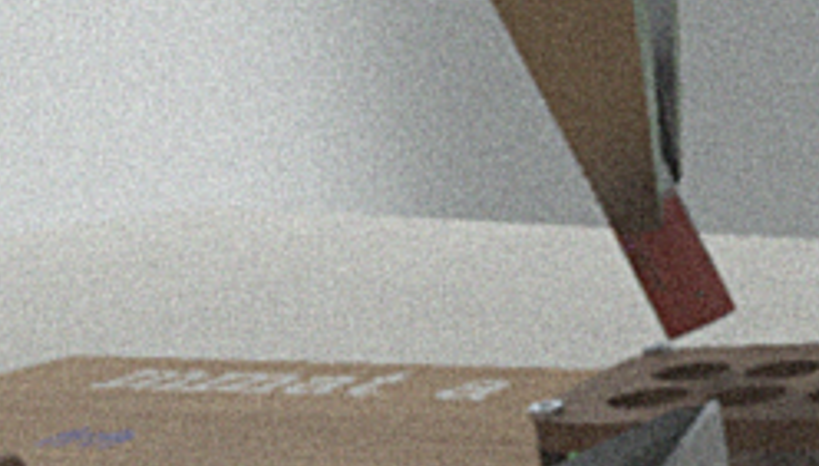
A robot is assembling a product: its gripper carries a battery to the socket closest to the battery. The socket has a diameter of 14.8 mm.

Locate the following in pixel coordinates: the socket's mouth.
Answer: [691, 371]
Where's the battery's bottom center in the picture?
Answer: [703, 326]
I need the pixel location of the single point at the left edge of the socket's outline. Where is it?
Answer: [651, 376]
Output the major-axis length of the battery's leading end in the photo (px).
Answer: 77 px
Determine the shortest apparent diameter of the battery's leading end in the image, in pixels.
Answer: 4 px
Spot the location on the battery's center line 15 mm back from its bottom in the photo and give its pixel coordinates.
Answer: [667, 254]
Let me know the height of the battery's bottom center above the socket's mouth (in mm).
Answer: 9 mm
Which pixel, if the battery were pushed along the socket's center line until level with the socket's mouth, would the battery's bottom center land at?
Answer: [709, 370]
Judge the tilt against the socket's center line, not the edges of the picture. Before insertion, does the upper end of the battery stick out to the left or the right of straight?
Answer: left
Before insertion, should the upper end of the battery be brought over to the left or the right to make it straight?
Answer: right
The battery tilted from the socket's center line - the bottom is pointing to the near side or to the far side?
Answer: near side
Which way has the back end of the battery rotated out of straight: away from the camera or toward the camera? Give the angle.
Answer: Away from the camera, 8.6°
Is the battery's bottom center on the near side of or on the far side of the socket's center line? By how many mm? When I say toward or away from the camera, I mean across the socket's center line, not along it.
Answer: Unclear from this view: somewhere between 5 mm to the near side and 8 mm to the far side. A closer look or another angle would help.
